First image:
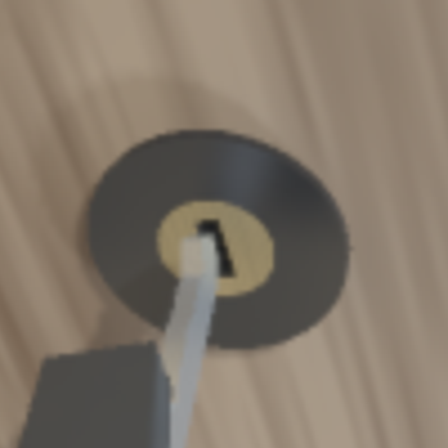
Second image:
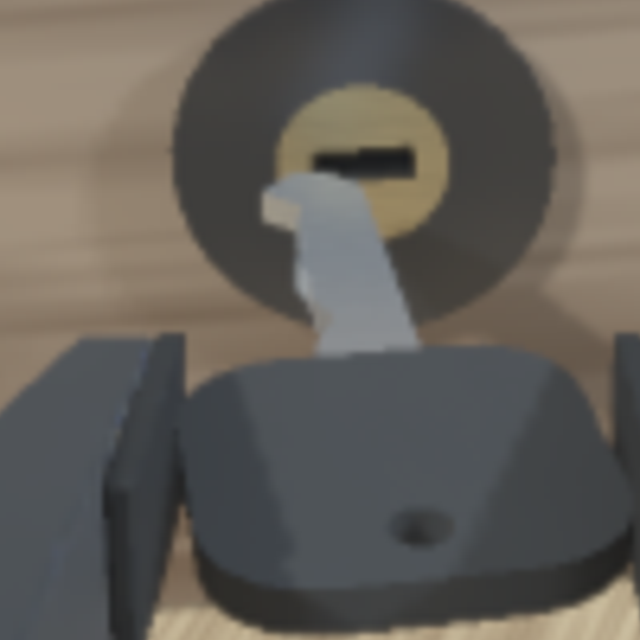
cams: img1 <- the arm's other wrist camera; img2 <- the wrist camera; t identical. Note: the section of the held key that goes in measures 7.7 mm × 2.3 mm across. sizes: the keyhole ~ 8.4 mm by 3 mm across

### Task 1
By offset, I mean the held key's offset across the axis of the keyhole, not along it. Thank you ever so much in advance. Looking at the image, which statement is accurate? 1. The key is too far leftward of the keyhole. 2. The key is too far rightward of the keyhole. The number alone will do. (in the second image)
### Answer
1
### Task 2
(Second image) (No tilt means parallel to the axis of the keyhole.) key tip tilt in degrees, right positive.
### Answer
-10
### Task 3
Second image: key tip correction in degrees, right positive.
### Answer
10
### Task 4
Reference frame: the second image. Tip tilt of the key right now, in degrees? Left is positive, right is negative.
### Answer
+10°
